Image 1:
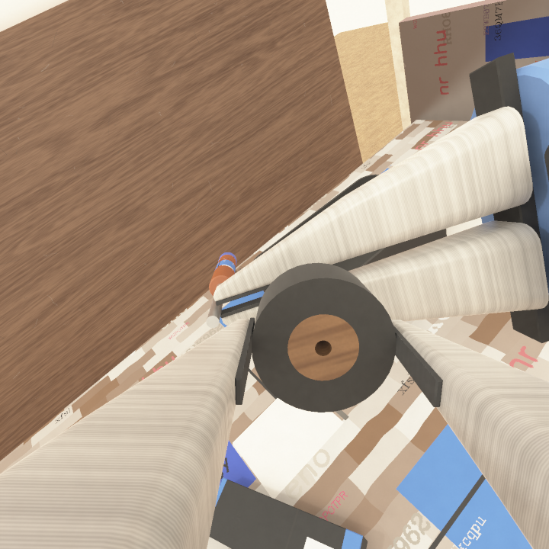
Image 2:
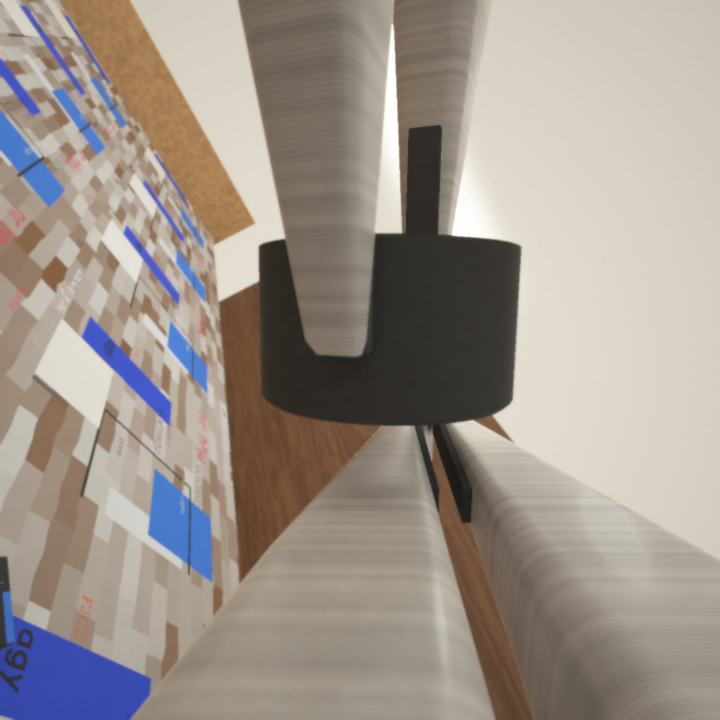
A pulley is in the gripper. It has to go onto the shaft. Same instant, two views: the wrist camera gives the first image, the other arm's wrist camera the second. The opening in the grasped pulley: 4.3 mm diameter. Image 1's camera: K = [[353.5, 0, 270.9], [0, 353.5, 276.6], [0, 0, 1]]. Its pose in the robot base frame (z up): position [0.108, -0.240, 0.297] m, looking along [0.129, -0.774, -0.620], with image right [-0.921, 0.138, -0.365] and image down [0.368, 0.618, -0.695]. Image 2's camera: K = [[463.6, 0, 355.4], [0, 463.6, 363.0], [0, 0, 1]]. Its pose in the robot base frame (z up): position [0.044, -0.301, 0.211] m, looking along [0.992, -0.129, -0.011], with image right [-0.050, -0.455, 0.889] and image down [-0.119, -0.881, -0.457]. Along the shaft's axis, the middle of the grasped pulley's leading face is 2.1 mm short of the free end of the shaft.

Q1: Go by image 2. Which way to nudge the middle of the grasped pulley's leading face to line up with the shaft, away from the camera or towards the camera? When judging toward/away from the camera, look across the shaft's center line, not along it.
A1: Away
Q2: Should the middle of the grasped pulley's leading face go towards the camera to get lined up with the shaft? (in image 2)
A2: No
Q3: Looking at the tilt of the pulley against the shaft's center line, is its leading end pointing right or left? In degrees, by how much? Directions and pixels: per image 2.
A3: Left, 1°
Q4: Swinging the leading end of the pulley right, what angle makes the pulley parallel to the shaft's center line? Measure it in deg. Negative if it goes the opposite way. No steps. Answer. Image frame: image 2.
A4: 1
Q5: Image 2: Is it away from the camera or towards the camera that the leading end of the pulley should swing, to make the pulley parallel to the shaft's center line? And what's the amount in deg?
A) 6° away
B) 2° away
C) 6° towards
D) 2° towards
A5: A
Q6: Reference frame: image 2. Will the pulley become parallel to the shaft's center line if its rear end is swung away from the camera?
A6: No
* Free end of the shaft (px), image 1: [212, 321]
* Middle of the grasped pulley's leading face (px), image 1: [315, 320]
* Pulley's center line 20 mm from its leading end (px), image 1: [322, 345]
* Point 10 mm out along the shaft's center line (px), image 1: [209, 333]
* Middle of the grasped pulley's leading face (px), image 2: [384, 394]
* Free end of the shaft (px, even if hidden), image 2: [425, 359]
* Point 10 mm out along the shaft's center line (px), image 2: [426, 314]
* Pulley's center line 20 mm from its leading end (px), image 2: [387, 262]
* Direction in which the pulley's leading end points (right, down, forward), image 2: [-0.01, 0.99, 0.14]
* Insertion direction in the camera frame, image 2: [0.02, 0.97, 0.24]
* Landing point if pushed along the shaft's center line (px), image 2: [384, 407]
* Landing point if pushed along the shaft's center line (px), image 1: [314, 317]
